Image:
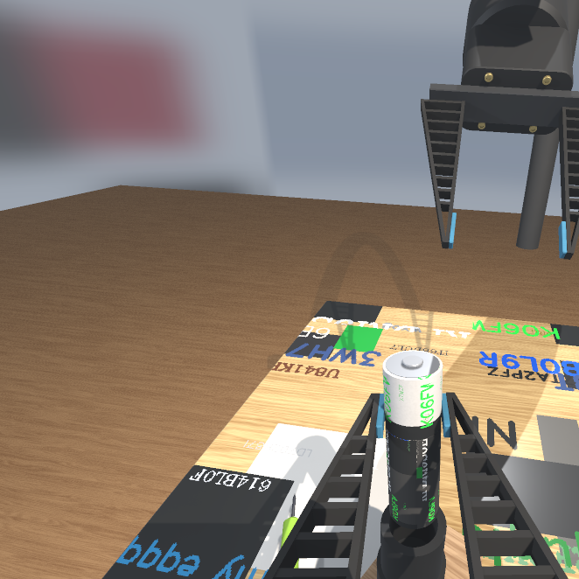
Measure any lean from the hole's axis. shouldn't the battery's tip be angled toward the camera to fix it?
no
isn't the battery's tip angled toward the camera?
yes
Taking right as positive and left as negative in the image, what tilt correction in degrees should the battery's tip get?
-3°
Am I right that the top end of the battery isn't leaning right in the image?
Yes
